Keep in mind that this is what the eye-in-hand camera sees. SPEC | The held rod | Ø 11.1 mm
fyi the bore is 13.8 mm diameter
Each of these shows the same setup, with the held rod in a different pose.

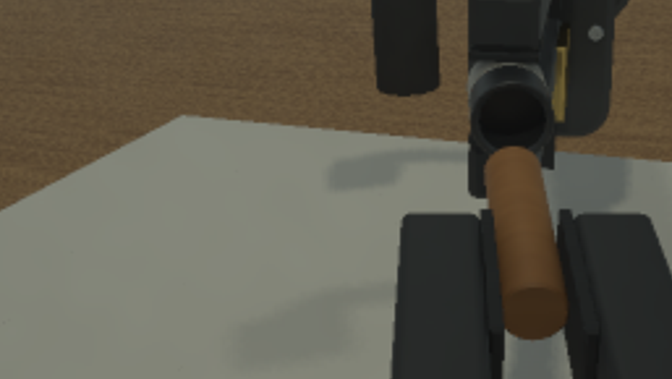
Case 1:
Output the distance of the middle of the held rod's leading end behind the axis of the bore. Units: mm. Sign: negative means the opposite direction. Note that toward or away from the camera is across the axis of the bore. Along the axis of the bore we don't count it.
5.1

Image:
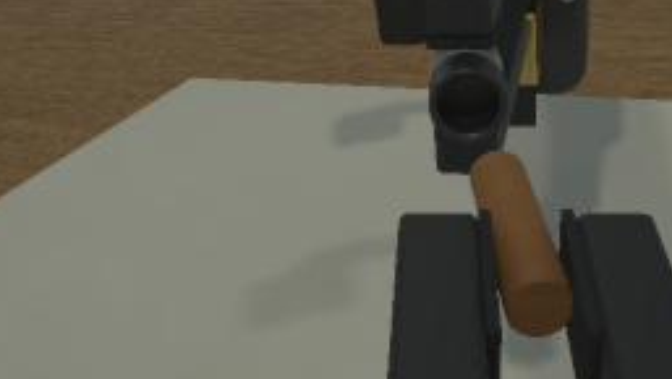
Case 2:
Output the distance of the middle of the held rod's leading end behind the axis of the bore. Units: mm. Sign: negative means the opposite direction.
3.0
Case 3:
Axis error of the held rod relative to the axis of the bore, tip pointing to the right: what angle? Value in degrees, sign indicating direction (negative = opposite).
-6

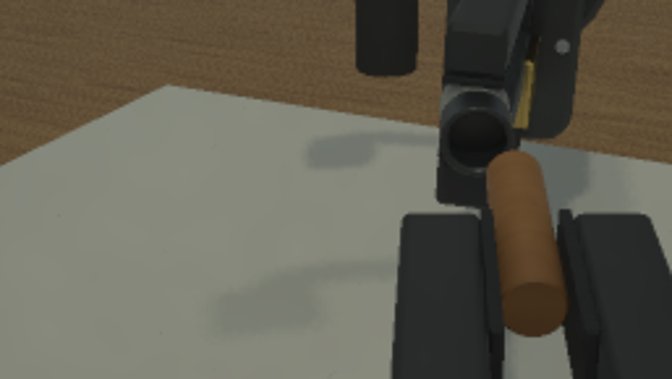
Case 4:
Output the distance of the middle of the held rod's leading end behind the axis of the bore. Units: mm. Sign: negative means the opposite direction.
-7.9
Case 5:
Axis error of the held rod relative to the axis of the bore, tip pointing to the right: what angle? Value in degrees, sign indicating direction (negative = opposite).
0

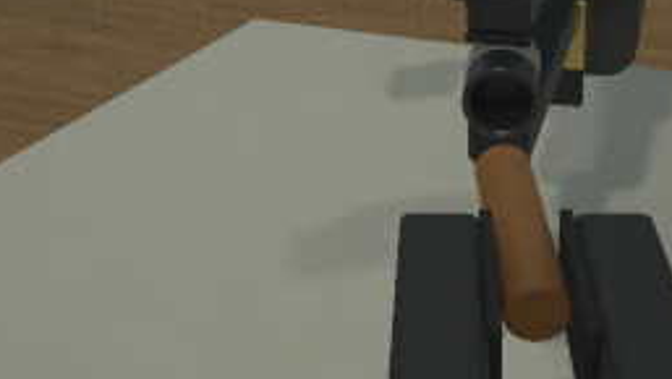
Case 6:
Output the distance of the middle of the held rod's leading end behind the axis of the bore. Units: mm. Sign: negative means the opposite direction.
-1.5
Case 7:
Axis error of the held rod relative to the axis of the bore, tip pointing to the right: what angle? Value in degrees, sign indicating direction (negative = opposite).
-9

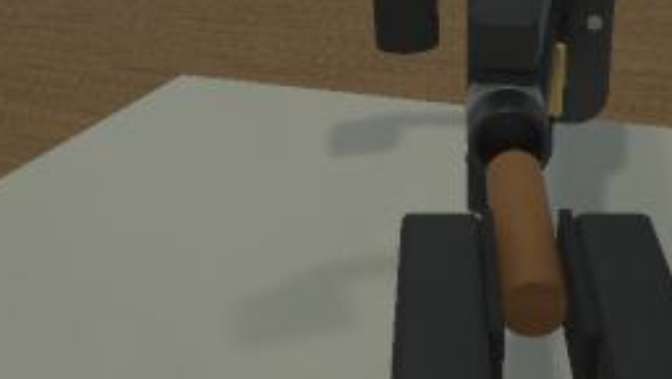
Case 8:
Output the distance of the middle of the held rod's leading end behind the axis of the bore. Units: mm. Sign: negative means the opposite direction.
0.0
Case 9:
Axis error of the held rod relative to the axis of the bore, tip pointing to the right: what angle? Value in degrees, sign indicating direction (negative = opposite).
0

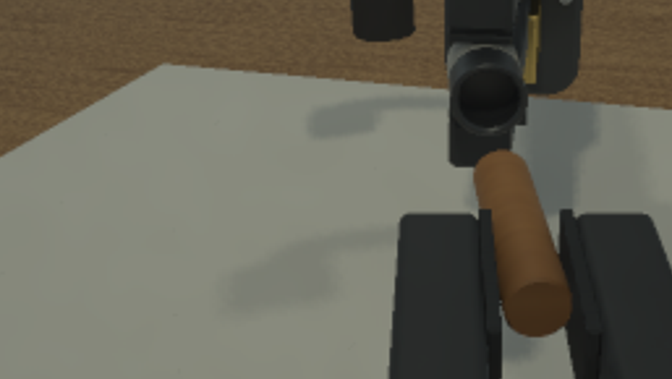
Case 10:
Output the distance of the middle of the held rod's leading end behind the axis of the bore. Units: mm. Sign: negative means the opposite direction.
2.0
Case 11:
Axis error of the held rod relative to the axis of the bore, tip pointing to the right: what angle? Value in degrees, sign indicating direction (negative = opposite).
-3

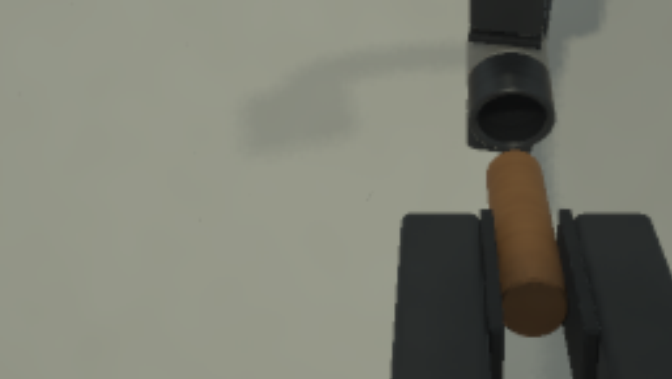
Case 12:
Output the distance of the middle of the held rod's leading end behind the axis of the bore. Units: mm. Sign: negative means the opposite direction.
3.5
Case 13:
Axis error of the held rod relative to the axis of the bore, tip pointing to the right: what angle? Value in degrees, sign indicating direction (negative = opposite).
-2

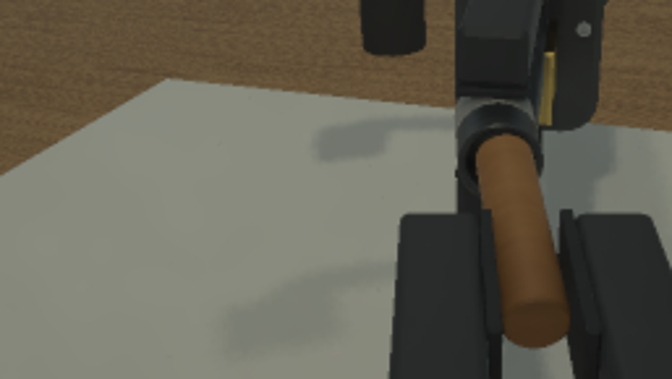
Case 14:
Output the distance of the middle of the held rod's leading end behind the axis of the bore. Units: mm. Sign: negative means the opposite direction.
-5.1
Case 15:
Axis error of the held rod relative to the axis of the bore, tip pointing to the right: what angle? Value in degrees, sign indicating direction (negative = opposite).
-1
